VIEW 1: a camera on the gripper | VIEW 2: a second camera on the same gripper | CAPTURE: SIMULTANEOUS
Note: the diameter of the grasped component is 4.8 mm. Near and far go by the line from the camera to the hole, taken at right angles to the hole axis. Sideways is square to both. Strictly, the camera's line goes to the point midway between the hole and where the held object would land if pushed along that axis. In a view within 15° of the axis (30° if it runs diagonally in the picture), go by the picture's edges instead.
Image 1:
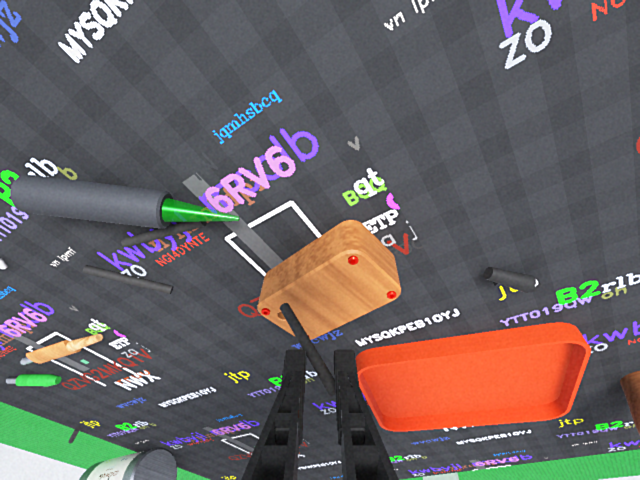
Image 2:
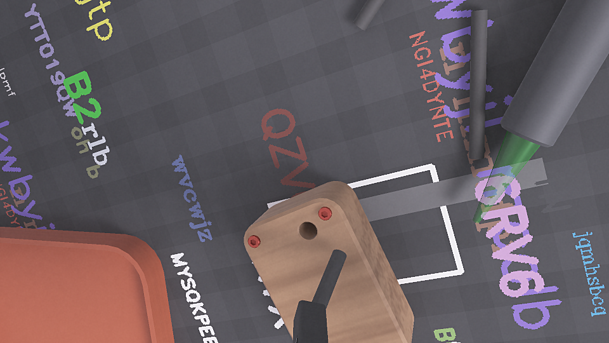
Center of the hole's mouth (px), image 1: [283, 316]
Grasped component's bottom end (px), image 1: [284, 306]
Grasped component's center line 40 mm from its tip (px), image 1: [326, 378]
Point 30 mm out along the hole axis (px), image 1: [274, 373]
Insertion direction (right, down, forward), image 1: [0.04, -0.64, 0.77]
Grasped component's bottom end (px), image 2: [339, 254]
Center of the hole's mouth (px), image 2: [307, 231]
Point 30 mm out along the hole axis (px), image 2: [277, 271]
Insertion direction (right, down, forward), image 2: [0.29, -0.26, 0.92]
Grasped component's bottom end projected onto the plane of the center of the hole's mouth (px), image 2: [342, 249]
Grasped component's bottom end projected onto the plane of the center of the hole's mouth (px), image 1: [285, 300]
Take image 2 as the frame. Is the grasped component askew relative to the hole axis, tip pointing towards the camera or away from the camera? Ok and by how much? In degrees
Towards, 31°
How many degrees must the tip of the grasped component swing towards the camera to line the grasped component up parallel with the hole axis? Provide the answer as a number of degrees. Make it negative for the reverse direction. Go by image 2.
-31
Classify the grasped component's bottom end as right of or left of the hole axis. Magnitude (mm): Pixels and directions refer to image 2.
Right, 12.9 mm
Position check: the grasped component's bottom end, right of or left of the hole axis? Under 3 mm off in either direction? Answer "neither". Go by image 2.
Right
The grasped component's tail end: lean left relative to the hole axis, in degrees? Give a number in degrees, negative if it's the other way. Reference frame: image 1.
-31
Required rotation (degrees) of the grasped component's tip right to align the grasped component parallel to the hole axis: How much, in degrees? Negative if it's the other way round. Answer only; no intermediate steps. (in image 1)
31
